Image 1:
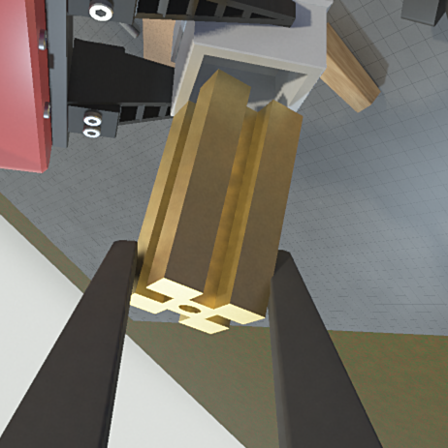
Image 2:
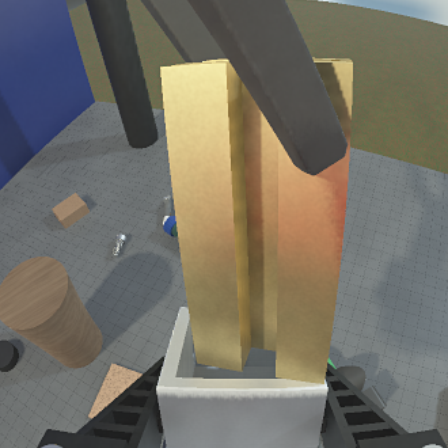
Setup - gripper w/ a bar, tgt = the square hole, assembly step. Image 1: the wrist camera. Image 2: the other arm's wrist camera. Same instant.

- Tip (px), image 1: (236, 116)
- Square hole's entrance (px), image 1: (242, 94)
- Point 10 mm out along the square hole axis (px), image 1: (241, 123)
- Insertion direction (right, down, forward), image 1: [0.06, -0.95, 0.31]
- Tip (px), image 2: (272, 332)
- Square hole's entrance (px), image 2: (242, 341)
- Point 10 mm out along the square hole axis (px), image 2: (242, 308)
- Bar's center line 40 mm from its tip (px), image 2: (272, 183)
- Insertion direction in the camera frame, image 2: [0.00, 0.95, 0.31]
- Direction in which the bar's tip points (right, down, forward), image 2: [0.04, 0.88, 0.46]
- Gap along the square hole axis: 3 mm
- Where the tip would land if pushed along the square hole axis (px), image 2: (271, 341)
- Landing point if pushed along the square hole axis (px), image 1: (236, 108)
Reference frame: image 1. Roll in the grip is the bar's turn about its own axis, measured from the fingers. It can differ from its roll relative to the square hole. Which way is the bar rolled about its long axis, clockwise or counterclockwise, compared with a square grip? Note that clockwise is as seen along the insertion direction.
Clockwise
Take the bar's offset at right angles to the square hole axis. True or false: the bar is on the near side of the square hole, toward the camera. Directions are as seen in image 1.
False
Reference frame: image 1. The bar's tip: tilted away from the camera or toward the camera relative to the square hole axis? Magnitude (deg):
Away, 4 degrees
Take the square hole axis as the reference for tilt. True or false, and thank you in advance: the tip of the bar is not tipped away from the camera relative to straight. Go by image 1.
False
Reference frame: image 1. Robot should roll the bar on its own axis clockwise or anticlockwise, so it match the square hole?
anticlockwise
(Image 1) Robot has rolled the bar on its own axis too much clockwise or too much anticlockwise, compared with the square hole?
clockwise
